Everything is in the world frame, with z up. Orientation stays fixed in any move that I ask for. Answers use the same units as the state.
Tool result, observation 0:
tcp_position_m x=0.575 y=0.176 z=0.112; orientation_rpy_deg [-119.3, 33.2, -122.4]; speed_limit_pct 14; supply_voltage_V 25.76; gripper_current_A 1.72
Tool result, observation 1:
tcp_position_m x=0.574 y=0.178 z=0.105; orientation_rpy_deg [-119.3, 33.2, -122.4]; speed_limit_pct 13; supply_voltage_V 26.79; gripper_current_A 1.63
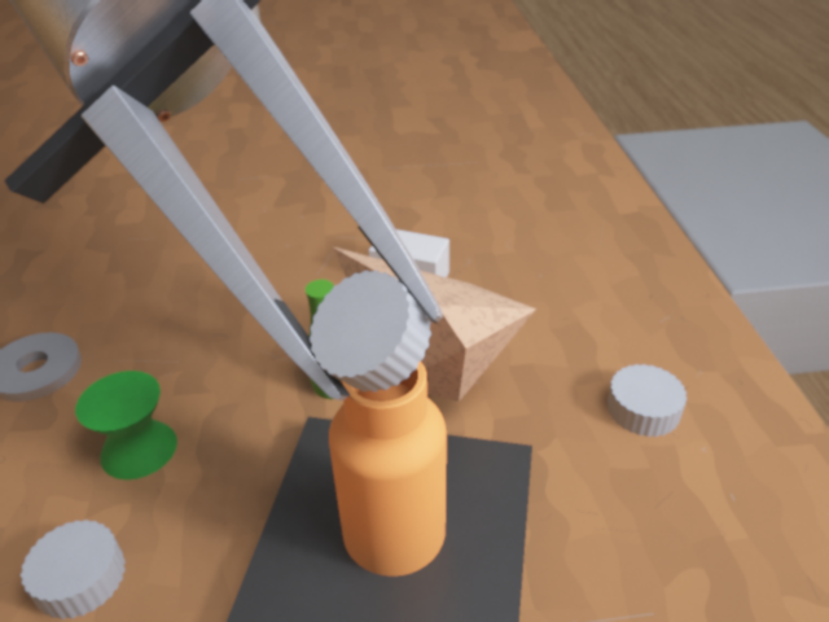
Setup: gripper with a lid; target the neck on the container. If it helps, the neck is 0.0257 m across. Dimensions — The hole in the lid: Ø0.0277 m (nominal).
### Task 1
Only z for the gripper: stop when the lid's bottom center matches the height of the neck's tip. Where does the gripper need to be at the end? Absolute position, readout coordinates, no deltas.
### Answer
x=0.574 y=0.178 z=0.090
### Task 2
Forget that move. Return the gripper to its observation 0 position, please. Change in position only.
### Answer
x=0.001 y=-0.002 z=0.007
